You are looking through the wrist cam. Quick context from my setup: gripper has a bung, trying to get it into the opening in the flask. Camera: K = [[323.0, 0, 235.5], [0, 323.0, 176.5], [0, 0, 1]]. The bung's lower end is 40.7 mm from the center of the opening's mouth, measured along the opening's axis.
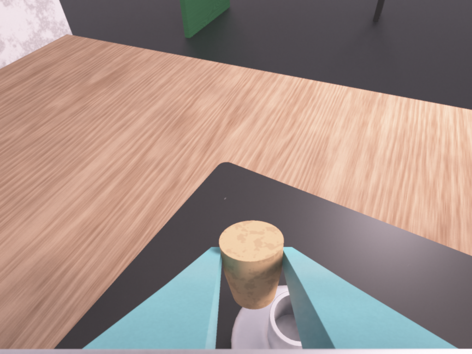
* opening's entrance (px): [297, 316]
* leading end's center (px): [254, 292]
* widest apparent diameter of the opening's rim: 50 px
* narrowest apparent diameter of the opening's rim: 44 px
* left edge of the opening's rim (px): [274, 311]
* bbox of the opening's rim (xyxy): [274, 294, 320, 341]
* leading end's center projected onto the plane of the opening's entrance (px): [253, 325]
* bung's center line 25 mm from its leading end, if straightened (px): [254, 264]
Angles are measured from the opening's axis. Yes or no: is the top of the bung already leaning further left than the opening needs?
yes
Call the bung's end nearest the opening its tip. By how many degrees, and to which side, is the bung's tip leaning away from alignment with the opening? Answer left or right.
6.3 degrees, right
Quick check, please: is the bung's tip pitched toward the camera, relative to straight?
Yes
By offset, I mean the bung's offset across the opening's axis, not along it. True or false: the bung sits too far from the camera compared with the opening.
False
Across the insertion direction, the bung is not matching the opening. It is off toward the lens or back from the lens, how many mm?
Toward the lens, 9.8 mm.
